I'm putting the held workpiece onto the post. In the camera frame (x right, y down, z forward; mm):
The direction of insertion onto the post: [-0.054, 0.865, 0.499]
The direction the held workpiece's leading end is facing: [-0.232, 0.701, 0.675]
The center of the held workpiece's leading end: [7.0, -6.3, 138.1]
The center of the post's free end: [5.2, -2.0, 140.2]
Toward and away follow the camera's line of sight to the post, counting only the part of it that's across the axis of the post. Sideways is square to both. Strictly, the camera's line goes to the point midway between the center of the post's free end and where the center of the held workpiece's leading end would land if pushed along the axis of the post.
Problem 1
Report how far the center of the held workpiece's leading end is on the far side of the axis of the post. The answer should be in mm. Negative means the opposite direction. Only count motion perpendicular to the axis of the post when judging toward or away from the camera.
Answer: 0
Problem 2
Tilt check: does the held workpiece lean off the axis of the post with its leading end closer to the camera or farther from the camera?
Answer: farther
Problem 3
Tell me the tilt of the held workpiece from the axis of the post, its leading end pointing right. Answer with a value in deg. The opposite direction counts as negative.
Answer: -11
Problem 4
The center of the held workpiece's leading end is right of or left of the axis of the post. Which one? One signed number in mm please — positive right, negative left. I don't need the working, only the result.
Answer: +1
